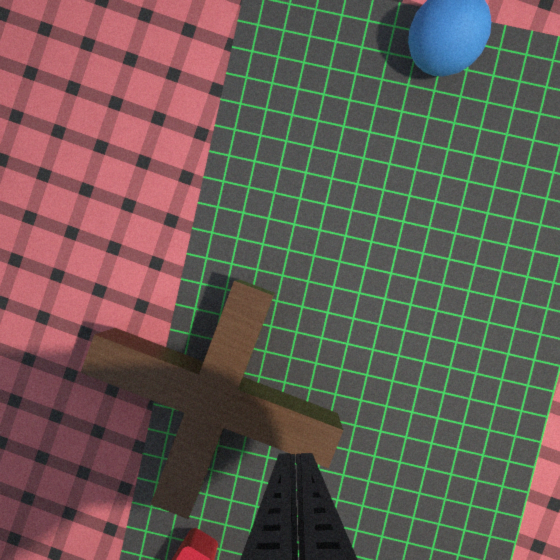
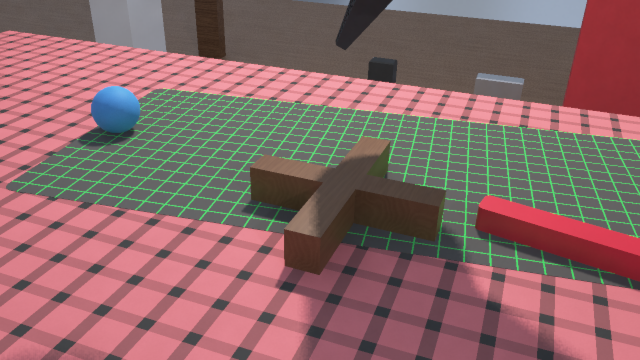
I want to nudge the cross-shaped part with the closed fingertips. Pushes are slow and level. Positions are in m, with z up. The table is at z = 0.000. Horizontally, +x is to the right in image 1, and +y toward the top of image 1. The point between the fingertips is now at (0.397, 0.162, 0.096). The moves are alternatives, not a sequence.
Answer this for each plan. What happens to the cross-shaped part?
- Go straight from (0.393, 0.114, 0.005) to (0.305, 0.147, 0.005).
It slides, and turns clockwise by about 45° (seen from above).
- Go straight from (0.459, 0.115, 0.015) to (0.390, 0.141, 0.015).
It slides along with almost no turn.
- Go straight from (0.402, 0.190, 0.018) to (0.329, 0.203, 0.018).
It slides, and turns counterclockwise by about 45° (seen from above).
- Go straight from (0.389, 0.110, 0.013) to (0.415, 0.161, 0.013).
It slides, and turns counterclockwise by about 25° (seen from above).
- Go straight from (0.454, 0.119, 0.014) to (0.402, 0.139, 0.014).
It slides along with almost no turn.
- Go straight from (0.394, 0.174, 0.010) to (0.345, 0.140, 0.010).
It slides, and turns clockwise by about 35° (seen from above).
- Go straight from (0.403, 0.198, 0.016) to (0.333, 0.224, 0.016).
It slides, and turns counterclockwise by about 40° (seen from above).
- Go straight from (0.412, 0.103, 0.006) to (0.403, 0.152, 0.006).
It slides, and turns counterclockwise by about 20° (seen from above).
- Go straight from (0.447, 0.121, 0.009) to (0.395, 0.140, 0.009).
It slides along with almost no turn.
